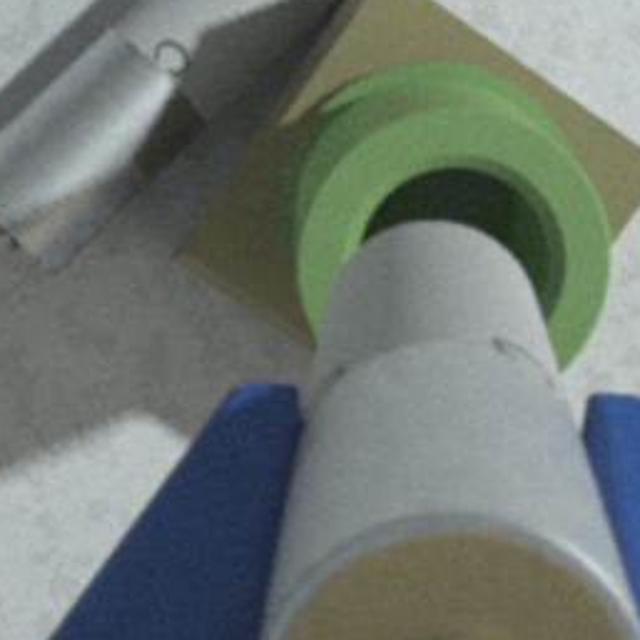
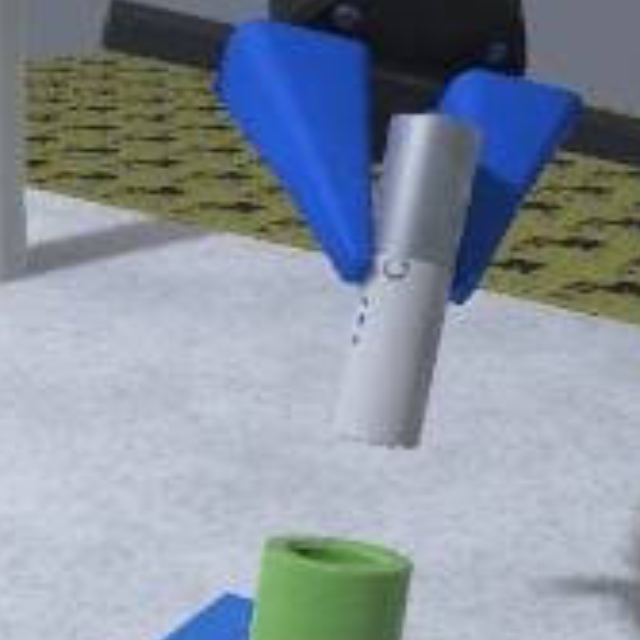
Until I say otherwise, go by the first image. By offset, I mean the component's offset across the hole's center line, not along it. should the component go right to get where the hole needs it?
yes

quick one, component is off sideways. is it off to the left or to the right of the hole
to the left

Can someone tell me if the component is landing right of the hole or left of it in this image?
It's landing left of it.

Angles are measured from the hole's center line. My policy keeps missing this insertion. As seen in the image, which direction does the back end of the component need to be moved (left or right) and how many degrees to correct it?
Right, 3 degrees

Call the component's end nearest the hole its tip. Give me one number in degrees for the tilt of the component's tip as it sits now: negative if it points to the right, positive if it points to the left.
-3°
